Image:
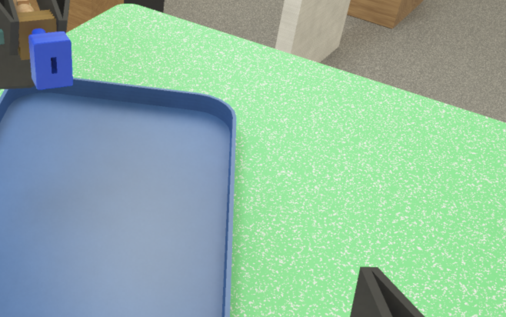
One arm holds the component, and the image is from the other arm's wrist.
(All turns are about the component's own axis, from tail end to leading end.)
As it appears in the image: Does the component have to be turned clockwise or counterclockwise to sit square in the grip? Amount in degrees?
Clockwise, 4 deg

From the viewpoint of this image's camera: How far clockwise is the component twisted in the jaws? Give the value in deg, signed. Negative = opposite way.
-4

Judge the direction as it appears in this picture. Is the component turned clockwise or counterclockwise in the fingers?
Counterclockwise

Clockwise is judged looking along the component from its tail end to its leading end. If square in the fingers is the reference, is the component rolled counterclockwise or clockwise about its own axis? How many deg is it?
Clockwise, 4 deg
